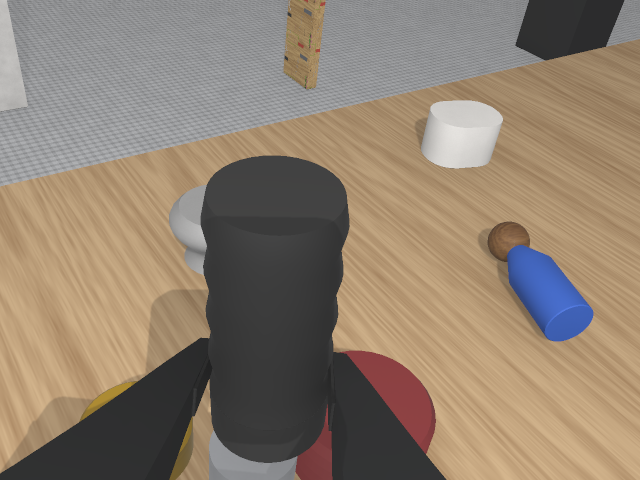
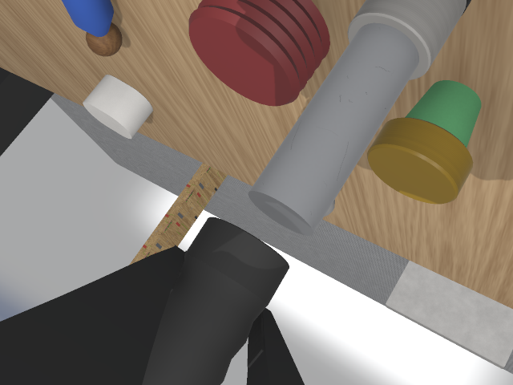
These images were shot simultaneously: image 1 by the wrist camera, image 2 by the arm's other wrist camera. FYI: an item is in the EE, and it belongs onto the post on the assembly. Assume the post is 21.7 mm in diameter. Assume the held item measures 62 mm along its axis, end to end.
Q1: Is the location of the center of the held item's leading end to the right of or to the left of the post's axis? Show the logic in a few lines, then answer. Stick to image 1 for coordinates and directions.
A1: Leading end at (268, 412), post at (254, 444)
Gap along the axis ≈ 11.8 mm
Pushed straight on, it lands at (266, 441)
Its miss has a component of 11.7 px to the right
Scale that way ≈ 4.1 px/mm
Offset = 11.7 / 4.1 = 2.9 mm
Final answer: Right
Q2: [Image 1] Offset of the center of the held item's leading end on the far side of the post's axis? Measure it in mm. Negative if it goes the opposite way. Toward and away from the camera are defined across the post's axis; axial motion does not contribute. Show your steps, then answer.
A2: Image 1: leading end at (268, 412), post at (254, 444)
Image 2: leading end at (248, 242), post at (280, 213)
Let g be the gap along the axis, d the offset away from image 1's camera, and s the offset to the right in image 1
s ≈ 2.8 mm
In image 1 it looks 7.3 mm out along the axis: 0.55 g + 0.84 d - 0.01 s = 7.3
In image 2 it looks 11.6 mm out along the axis: 0.97 g + 0.25 d - 0.04 s = 11.6
Solving: g = 11.8 mm, d = 1.0 mm
Final answer: +1.0
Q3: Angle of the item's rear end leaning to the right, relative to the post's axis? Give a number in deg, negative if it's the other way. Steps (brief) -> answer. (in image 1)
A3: Leading end at (268, 412)
50 mm back along its center line: (274, 247)
If it were straight, that would be at (283, 247)
The difference has a component of 9.2 px to the left
At about 5.44 px/mm, that's 9.2 / 5.44 = 1.7 mm
Its rear end leans asin(1.7 / 50) = 2° that way, so its leading end points to the right
Final answer: -2
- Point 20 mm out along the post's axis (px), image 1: (257, 393)
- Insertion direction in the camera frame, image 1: [-0.11, 0.77, 0.62]
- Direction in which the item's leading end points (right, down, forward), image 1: [-0.07, 0.78, 0.63]
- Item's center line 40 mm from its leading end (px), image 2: (169, 372)
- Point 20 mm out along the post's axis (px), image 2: (241, 273)
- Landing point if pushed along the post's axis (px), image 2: (271, 208)
